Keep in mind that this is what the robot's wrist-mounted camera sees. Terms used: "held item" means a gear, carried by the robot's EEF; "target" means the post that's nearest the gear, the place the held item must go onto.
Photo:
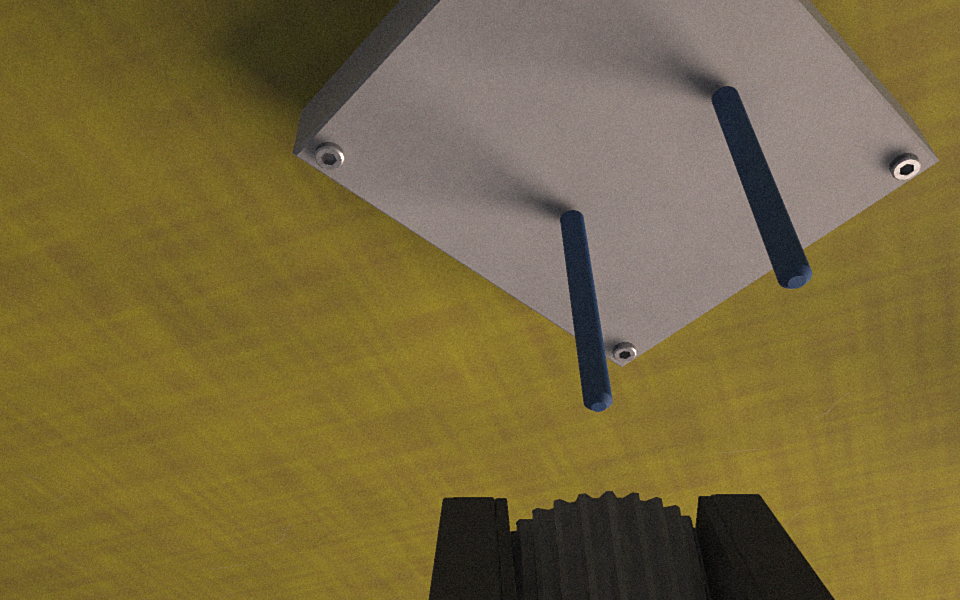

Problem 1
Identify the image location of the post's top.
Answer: [598, 407]
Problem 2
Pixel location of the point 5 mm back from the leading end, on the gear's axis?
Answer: [603, 573]
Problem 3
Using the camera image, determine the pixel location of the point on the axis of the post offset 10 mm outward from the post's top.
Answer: [605, 453]
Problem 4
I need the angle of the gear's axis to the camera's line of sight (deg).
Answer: 61.1 degrees
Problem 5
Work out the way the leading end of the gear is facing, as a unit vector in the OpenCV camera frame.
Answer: [-0.03, -0.71, 0.70]
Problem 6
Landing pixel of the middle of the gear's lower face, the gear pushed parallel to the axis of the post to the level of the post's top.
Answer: [582, 409]
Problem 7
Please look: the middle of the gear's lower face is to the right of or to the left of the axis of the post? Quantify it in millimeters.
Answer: Left, 3 mm
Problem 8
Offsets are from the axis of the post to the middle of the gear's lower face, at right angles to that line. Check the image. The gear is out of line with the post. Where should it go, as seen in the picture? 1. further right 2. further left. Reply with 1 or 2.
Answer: 1
